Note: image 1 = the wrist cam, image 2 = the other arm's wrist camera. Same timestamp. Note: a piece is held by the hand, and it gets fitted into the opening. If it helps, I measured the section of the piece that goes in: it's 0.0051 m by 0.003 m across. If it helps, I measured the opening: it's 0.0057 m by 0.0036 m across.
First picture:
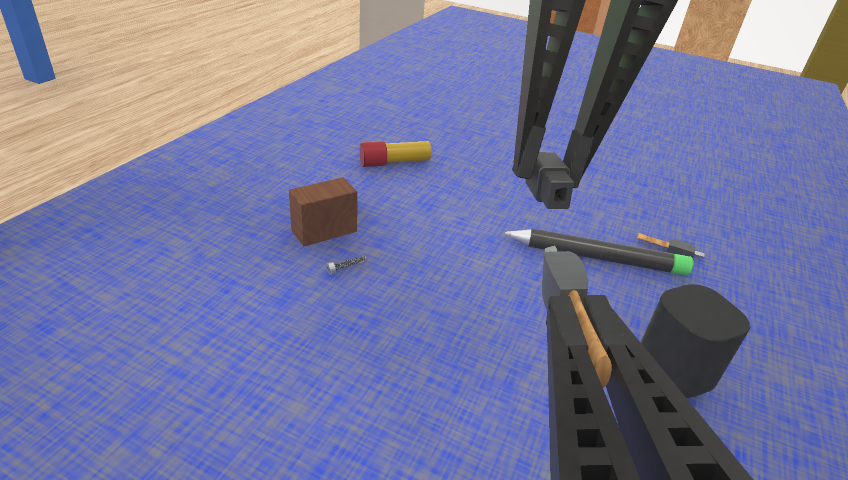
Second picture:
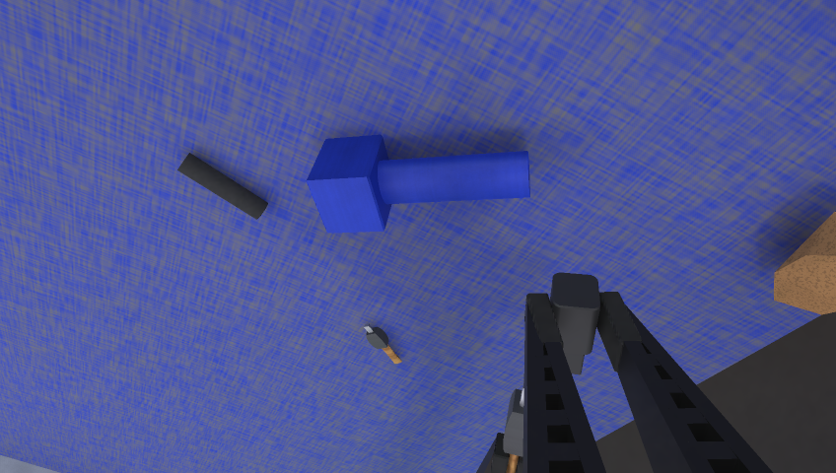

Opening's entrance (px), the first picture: (560, 195)
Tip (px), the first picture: (549, 253)
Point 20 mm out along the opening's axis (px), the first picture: (580, 222)
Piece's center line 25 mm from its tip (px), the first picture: (569, 298)
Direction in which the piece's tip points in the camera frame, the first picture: [0.00, -0.43, 0.90]
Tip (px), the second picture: (528, 384)
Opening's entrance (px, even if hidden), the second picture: (565, 359)
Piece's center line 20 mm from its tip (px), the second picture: (519, 427)
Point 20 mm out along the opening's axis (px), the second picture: (557, 408)
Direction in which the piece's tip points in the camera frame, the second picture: [0.03, -0.83, -0.56]
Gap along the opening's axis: 22.0 mm
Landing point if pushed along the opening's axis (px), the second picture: (533, 332)
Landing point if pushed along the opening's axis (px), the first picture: (531, 220)
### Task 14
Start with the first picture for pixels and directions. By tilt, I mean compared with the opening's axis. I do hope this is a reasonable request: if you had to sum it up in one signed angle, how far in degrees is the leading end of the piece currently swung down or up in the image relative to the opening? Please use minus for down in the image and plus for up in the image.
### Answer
-2°
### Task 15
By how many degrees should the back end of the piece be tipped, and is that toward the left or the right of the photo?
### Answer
4°, toward the right.
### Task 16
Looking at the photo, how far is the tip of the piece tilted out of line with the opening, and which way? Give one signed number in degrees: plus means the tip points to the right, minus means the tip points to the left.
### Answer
4°
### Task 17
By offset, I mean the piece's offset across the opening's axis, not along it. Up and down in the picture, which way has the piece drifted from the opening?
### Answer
Down
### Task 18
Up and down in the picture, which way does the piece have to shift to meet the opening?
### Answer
Up
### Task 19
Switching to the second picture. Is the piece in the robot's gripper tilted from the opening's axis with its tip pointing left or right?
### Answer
Right
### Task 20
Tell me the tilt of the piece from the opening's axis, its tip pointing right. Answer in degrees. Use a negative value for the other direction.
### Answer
4
